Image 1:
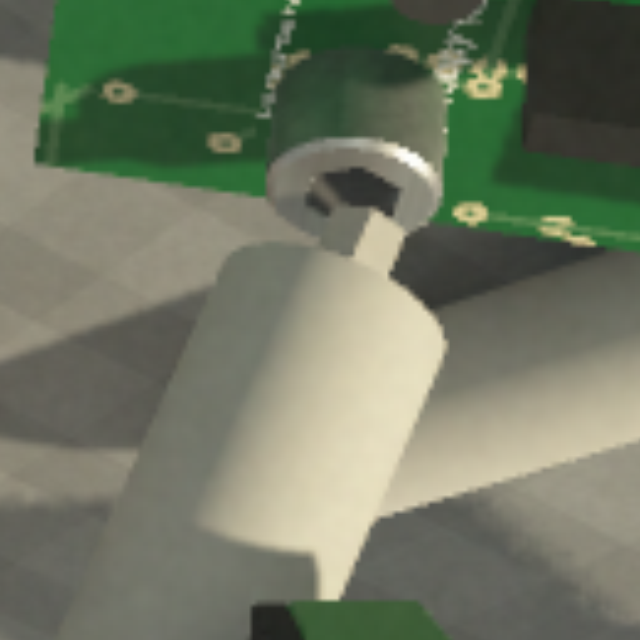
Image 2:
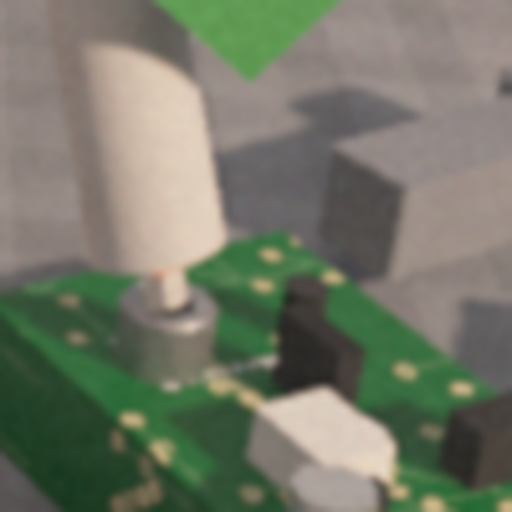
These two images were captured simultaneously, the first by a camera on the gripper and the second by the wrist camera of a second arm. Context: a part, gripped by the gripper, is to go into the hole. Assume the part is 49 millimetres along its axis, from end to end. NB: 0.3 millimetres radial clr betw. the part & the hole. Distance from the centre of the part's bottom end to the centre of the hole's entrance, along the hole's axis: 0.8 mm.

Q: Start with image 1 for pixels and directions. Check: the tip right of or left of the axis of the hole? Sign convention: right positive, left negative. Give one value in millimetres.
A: 0.9
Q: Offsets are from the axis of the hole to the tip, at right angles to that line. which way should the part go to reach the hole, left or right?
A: left
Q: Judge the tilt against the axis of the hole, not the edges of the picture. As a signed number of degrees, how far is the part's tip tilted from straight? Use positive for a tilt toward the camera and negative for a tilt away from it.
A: +8°
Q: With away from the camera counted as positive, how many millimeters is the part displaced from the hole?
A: 1.3 mm
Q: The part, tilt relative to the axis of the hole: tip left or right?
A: right
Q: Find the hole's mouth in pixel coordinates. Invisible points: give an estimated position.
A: (352,197)
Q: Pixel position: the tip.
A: (368,226)
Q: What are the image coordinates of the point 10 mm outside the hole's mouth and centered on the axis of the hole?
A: (339,356)
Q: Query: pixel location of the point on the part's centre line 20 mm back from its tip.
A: (224,555)
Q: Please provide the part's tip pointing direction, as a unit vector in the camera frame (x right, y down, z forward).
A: [0.44, -0.82, 0.37]
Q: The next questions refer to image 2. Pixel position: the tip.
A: (166,301)
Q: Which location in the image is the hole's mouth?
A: (169,301)
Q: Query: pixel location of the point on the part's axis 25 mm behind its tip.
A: (121,44)
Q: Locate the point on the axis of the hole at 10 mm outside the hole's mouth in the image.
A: (183,206)
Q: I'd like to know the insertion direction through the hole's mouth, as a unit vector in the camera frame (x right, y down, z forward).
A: [-0.10, 0.90, 0.43]
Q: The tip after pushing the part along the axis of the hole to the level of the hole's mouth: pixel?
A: (165,309)
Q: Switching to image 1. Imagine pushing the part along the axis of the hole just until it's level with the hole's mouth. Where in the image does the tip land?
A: (369,213)
